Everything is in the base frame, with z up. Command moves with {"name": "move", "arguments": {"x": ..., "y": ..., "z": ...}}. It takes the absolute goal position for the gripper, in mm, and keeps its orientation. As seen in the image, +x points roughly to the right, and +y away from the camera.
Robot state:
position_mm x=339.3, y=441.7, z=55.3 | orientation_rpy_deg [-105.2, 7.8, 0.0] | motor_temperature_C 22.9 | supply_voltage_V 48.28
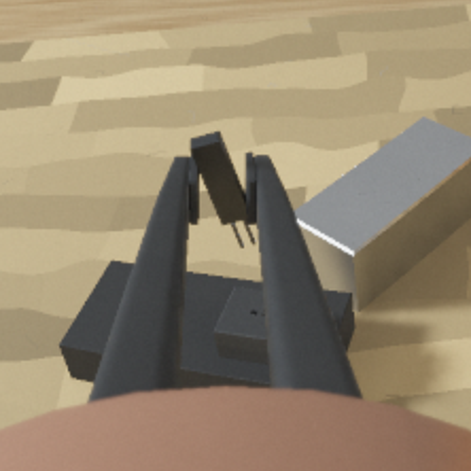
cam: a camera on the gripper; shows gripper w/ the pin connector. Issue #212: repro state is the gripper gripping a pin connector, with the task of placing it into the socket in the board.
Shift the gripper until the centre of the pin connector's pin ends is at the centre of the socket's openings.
{"name": "move", "arguments": {"x": 339.3, "y": 440.6, "z": 36.4}}
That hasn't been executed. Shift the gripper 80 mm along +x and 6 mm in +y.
{"name": "move", "arguments": {"x": 419.3, "y": 447.7, "z": 55.3}}
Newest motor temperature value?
22.9 C
